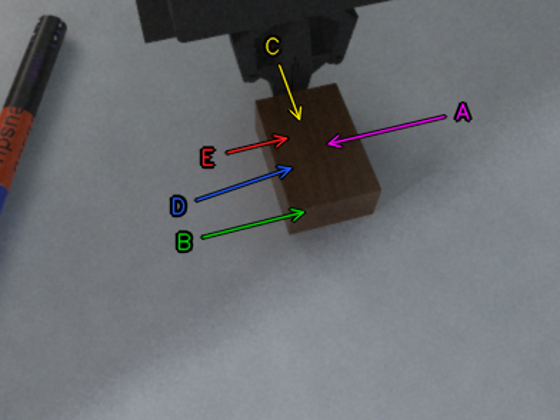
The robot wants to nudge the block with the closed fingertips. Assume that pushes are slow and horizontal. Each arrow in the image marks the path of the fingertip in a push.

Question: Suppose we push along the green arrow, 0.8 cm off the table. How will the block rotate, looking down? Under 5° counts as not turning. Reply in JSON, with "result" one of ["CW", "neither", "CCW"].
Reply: {"result": "CCW"}
